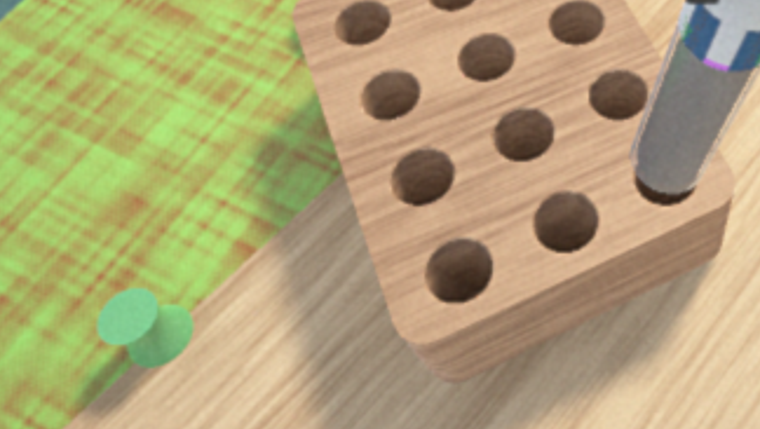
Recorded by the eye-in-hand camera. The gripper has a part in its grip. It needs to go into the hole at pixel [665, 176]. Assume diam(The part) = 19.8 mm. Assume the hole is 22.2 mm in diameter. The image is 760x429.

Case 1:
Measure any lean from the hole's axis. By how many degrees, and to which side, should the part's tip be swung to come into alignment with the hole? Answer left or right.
10.7 degrees, right
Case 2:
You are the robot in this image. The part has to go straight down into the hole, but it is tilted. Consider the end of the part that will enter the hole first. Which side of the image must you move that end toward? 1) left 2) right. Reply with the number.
2
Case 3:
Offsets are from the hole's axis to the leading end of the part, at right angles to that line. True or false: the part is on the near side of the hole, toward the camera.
True
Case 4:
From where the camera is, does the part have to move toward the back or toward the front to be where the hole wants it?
back
